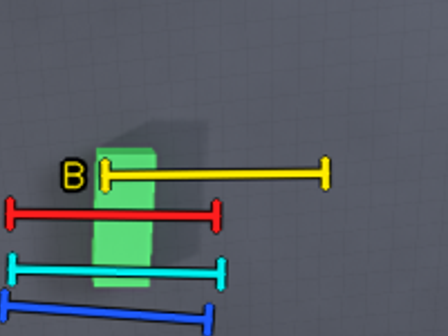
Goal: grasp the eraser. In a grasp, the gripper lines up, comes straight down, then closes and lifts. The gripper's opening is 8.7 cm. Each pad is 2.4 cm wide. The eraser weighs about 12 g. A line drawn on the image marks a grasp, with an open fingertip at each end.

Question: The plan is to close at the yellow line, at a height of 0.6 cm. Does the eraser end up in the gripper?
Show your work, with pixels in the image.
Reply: Open fingertips: [105, 175] and [325, 173]
Way in: a finger hits the eraser at [106, 154].
Answer: No
